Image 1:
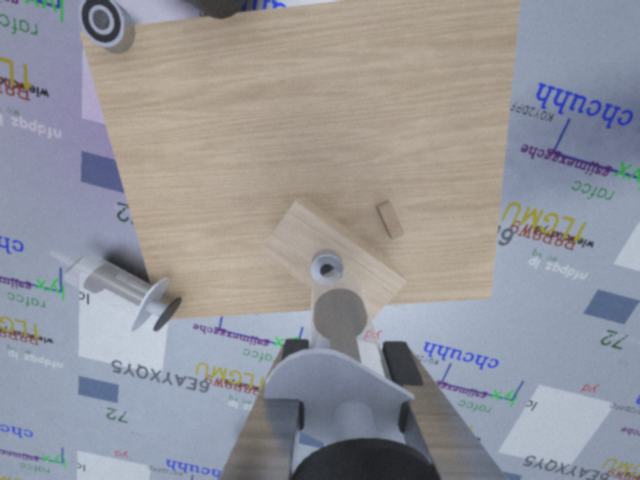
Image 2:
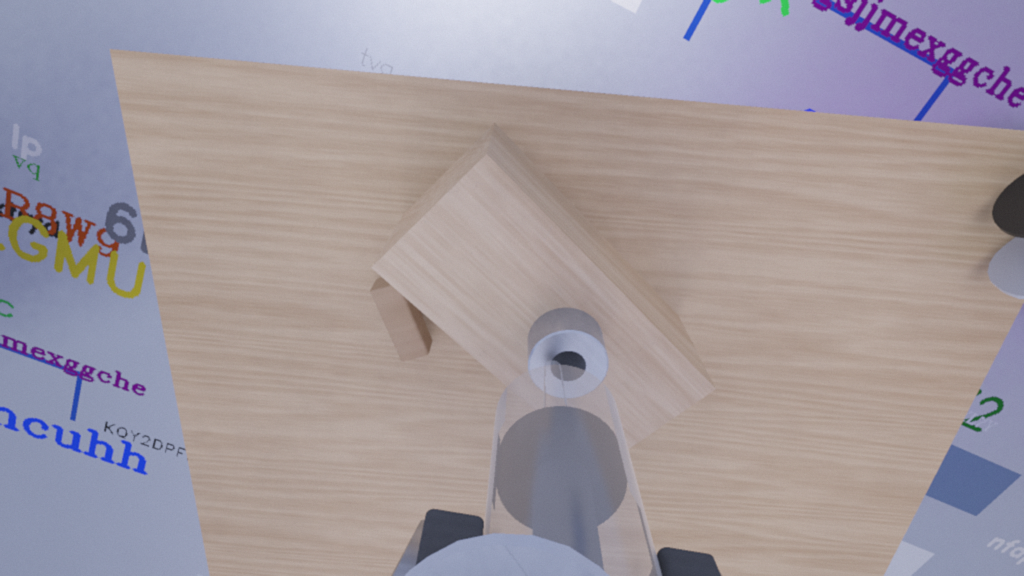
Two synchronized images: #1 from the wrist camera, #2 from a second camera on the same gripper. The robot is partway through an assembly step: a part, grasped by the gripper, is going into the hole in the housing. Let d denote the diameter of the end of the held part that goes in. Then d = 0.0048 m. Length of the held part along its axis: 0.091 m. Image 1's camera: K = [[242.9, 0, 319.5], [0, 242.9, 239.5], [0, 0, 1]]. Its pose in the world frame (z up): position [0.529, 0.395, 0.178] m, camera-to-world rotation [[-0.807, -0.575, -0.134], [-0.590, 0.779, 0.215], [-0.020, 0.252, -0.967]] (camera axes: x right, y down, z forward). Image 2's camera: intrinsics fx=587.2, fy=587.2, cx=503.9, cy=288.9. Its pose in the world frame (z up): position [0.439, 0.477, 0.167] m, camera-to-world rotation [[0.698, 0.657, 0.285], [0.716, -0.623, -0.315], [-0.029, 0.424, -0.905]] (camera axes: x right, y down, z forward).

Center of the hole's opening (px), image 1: (327, 270)
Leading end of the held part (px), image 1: (334, 272)
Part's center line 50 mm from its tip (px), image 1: (343, 339)
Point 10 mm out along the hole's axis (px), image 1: (327, 278)
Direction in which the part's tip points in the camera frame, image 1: [-0.01, -0.34, 0.94]
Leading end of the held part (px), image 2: (552, 368)
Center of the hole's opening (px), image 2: (568, 366)
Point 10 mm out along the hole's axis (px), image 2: (571, 391)
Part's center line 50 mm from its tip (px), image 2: (565, 529)
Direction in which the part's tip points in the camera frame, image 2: [0.04, -0.34, 0.94]
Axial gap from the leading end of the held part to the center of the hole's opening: 2 mm
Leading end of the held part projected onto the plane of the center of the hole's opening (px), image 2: (552, 363)
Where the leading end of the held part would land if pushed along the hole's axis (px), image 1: (333, 271)
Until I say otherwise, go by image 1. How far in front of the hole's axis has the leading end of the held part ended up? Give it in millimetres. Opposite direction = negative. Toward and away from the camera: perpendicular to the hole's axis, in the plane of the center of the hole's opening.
0
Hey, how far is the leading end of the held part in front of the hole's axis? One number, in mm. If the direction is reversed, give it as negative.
0
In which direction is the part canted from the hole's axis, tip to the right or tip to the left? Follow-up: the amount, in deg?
Left, 1 degree
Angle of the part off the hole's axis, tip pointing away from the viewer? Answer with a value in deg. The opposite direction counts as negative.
-5
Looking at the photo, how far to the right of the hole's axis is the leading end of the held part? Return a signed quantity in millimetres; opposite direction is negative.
4
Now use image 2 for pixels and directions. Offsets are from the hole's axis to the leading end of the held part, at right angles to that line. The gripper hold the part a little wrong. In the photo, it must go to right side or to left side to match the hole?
Right side
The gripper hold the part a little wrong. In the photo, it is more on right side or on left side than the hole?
Left side
